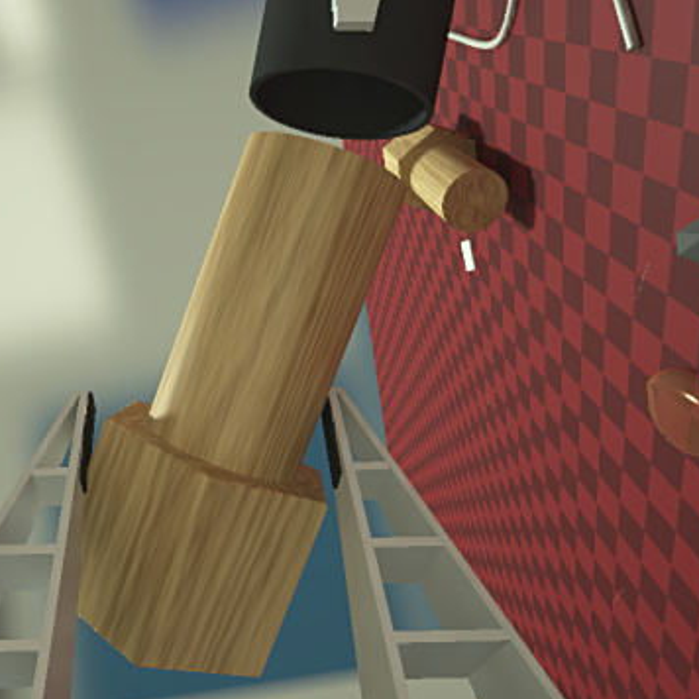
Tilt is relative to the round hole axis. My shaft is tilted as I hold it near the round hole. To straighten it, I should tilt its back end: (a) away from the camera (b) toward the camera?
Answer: b

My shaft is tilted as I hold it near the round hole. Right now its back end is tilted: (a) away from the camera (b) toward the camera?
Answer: a

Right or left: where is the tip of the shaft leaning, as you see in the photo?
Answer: right

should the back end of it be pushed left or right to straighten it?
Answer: right

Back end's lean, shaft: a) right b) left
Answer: b
